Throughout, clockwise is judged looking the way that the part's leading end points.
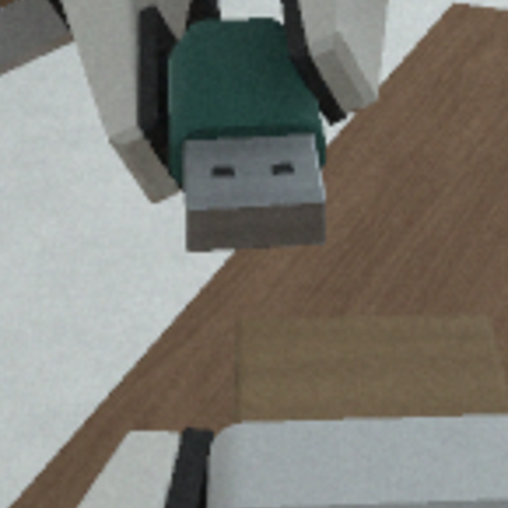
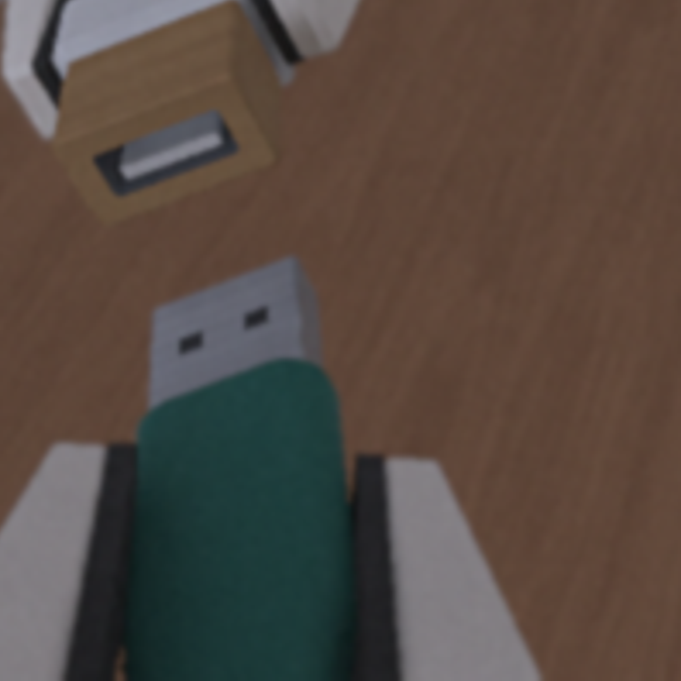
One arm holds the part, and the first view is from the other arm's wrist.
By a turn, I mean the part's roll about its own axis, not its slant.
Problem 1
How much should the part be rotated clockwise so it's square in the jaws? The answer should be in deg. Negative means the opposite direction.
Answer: 26
